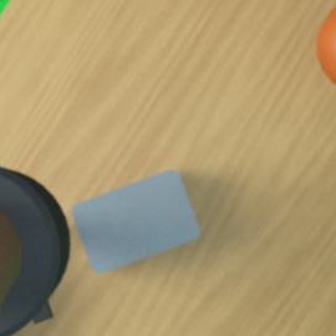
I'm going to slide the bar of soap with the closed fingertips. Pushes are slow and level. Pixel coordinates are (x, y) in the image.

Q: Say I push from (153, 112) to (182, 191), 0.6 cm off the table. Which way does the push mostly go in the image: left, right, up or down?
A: down

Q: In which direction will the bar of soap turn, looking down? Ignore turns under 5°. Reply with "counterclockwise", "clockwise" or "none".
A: clockwise
